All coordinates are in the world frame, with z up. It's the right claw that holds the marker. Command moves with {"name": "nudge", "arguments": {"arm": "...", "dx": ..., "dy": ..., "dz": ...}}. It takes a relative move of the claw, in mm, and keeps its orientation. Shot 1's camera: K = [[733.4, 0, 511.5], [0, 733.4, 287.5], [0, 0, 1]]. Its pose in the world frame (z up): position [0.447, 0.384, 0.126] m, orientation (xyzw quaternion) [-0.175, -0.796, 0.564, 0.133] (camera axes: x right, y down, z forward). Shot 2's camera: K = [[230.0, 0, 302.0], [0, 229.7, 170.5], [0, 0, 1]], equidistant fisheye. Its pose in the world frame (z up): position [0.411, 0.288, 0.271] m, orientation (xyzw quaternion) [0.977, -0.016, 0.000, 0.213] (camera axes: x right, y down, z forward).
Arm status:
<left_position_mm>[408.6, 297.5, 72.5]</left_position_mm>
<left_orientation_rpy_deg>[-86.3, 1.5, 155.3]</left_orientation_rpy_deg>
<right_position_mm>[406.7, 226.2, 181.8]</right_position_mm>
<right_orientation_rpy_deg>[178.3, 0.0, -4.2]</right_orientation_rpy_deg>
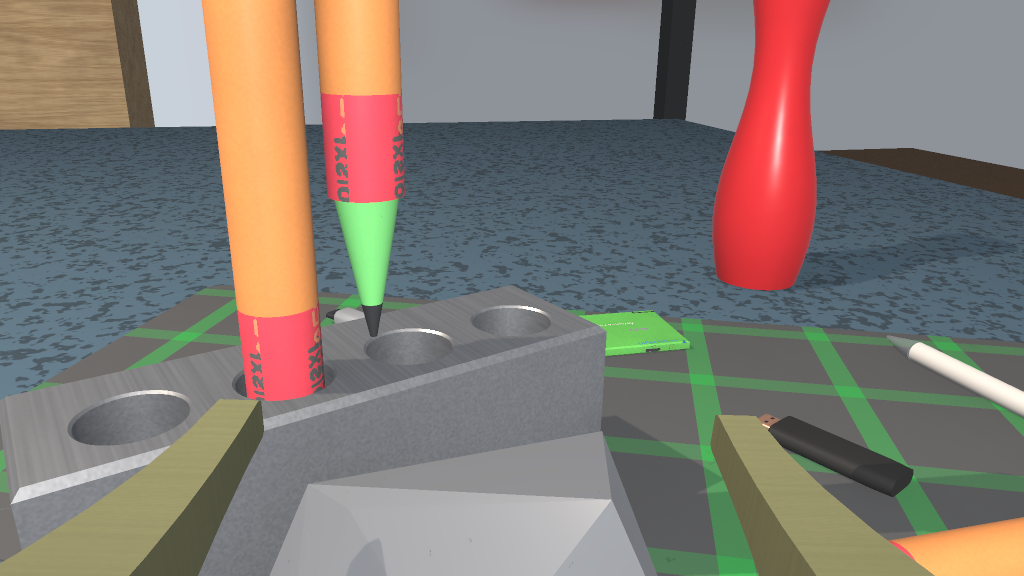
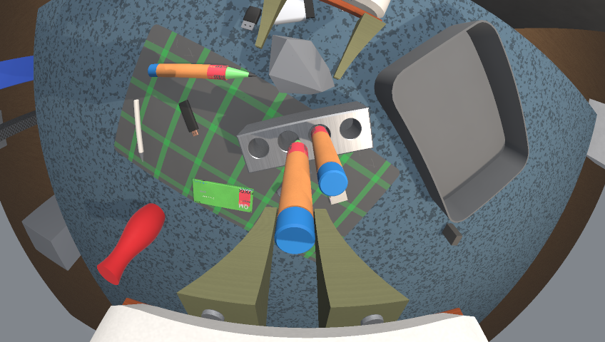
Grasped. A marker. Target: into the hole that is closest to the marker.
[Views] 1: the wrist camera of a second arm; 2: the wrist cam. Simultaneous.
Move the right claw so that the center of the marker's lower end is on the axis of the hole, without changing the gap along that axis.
{"name": "nudge", "arguments": {"arm": "right", "dx": -9.8, "dy": -3.3, "dz": 0.0}}
